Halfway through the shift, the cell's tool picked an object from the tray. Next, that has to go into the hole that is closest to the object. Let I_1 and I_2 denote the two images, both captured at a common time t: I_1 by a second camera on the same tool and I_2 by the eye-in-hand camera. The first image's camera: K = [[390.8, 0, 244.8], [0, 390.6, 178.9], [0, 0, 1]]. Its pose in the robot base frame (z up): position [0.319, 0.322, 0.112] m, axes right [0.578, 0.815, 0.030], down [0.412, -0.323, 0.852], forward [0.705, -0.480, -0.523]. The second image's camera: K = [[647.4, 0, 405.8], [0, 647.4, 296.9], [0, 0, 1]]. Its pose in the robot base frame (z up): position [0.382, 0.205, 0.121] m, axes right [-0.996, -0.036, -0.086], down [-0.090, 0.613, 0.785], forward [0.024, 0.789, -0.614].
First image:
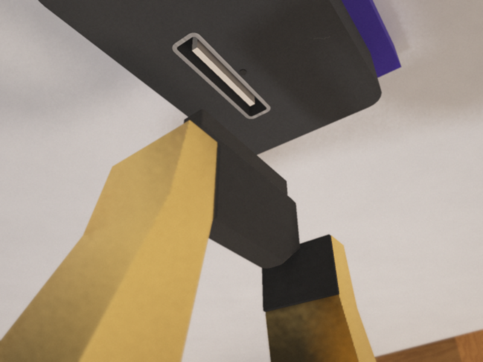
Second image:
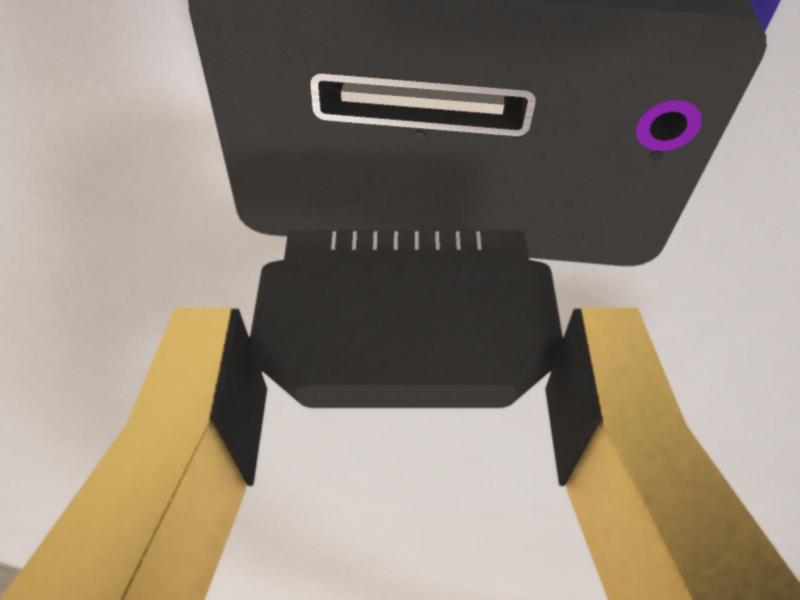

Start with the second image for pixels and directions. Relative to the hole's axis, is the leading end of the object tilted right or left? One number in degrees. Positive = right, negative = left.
-5
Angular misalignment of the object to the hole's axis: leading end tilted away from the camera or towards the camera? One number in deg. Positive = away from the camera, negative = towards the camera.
-1
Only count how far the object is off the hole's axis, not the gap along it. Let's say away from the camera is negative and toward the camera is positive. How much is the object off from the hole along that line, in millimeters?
-4 mm
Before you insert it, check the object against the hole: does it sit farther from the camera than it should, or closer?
Farther
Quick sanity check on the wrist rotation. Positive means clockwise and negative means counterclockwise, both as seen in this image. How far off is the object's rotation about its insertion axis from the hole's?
-2°
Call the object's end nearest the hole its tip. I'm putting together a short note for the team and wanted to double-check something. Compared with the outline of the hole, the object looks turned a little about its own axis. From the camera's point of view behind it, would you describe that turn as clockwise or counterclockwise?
Counterclockwise
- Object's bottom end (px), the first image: (240, 153)
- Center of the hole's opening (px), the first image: (225, 81)
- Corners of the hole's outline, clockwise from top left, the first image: (175, 48), (194, 35), (267, 108), (250, 117)
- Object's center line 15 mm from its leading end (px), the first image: (239, 203)
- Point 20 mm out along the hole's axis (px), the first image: (226, 135)
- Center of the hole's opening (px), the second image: (421, 105)
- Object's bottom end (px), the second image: (406, 242)
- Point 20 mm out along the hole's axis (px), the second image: (412, 185)
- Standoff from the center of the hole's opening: 28 mm
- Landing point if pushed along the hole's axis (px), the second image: (419, 126)
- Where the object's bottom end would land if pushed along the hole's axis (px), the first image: (238, 74)
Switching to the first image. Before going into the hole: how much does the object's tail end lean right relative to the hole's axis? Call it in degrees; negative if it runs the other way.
-2
